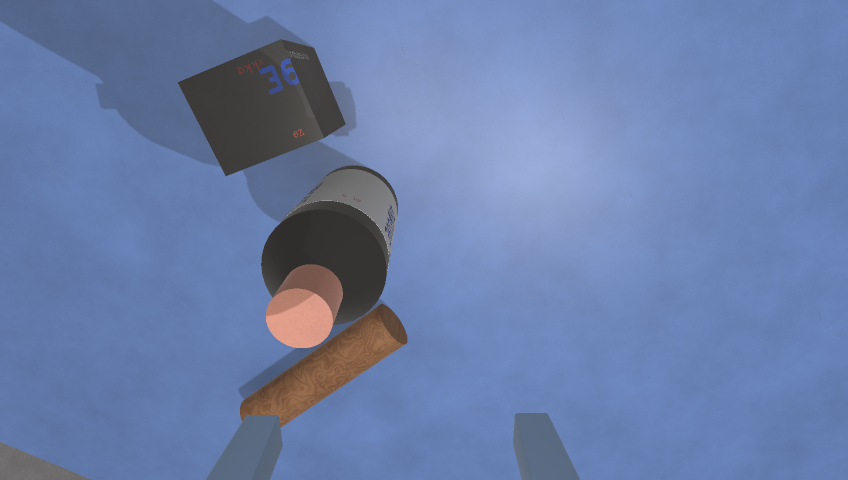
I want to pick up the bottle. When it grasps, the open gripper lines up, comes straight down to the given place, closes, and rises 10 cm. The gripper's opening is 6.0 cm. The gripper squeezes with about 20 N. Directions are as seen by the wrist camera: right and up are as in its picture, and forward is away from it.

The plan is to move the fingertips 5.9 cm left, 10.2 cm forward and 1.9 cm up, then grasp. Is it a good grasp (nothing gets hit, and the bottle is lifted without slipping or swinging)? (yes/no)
yes

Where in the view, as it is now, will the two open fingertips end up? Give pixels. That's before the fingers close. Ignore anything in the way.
(220, 303) and (348, 302)

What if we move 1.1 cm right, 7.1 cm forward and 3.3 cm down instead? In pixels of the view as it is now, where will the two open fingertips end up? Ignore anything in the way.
(361, 443) and (508, 442)
